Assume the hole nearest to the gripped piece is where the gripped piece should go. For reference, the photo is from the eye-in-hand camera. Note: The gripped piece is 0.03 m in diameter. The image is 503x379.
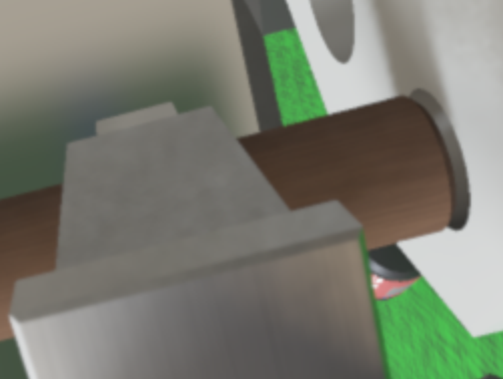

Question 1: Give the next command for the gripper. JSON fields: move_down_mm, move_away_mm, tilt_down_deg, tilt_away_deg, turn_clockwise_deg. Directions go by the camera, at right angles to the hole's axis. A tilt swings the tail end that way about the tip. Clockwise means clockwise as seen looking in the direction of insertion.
{"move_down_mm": 0.1, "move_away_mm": -0.1, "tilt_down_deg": 0, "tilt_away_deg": 0, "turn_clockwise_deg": 0}
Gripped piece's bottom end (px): (427, 161)
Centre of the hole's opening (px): (435, 159)
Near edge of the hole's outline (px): (462, 152)
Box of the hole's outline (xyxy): [405, 88, 470, 231]
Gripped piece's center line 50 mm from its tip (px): (198, 219)
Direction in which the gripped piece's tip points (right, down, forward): [0.97, -0.25, -0.07]
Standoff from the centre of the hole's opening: 1.6 mm
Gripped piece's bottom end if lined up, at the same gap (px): (428, 161)
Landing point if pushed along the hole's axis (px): (435, 159)
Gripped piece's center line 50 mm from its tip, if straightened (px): (198, 218)
